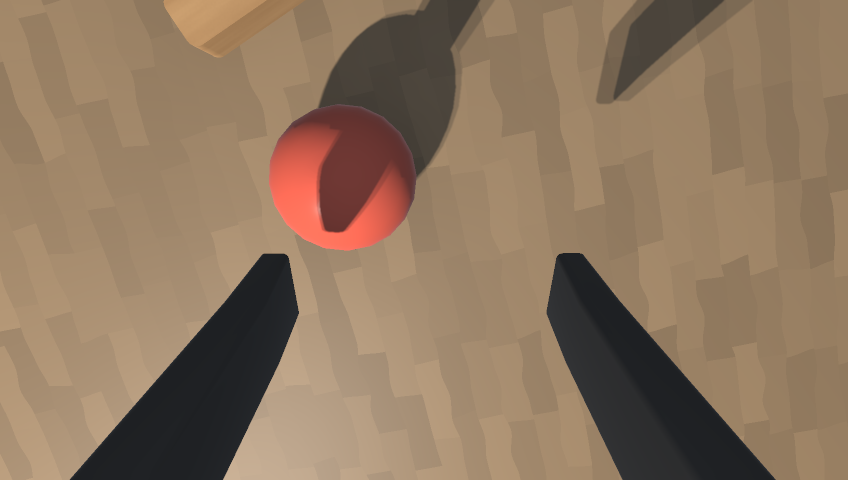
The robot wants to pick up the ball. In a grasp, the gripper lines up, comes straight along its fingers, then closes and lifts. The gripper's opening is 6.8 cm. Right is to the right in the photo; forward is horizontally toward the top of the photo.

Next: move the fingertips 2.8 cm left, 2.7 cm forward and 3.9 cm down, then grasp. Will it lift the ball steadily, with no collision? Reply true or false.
true

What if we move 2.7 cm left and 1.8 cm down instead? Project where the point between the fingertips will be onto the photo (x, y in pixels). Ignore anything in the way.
[335, 269]

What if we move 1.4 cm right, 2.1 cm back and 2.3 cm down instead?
[466, 329]
